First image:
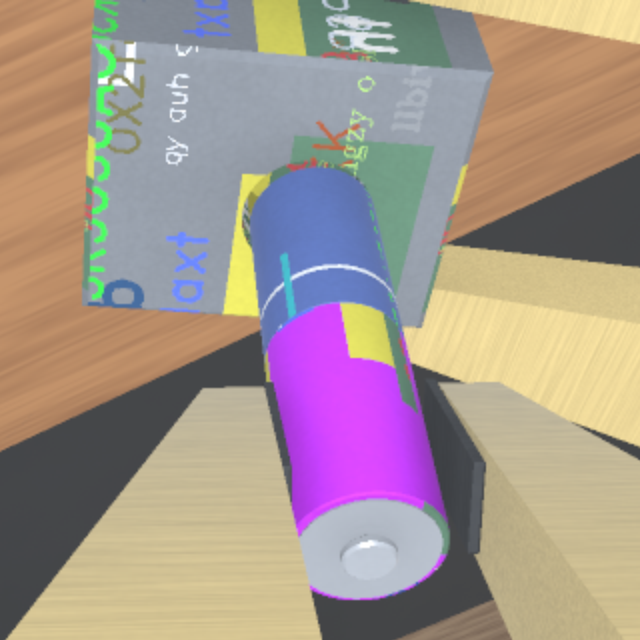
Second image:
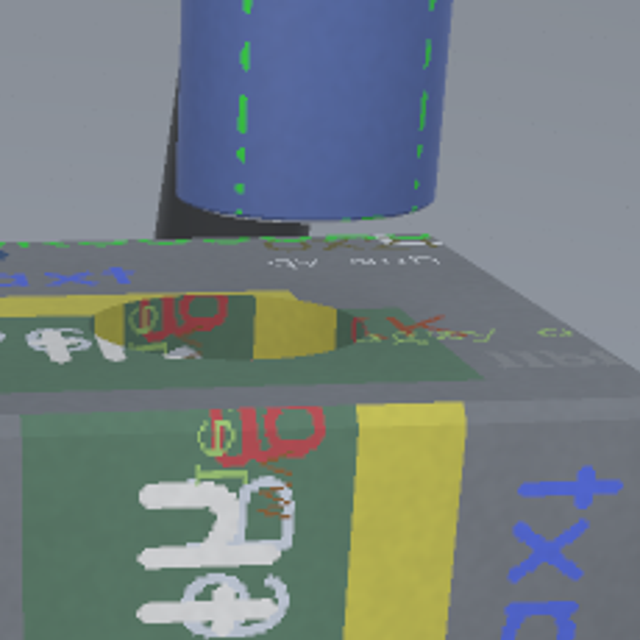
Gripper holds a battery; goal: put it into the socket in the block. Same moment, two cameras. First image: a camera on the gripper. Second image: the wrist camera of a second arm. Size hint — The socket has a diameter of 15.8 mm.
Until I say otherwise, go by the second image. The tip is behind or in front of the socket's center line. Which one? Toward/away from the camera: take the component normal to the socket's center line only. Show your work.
The second image: tip at (304, 200), socket at (226, 324)
The first image: tip at (312, 220), socket at (307, 218)
Let g be the gap along the axis, d the offset away from the second image's camera, and s the offset to the right in the second image
s ≈ 4.0 mm
In the second image it looks 6.9 mm out along the axis: 0.97 g + 0.23 d = 6.9
In the first image it looks 0.5 mm across the axis (right is positive): -0.88 d + 0.47 s = 0.5
Solving: g = 6.7 mm, d = 1.6 mm
Final answer: behind
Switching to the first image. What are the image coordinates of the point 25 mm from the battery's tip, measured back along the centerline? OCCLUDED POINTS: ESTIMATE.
(336, 363)
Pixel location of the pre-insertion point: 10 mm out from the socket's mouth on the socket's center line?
(314, 267)
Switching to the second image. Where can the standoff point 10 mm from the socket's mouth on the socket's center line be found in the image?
(233, 143)
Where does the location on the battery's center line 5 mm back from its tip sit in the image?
(309, 107)
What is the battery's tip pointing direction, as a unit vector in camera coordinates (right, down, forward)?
[0.00, 0.90, 0.43]
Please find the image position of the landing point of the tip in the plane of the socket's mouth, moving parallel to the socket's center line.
(297, 320)
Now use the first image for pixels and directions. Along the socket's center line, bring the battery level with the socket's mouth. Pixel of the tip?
(307, 187)
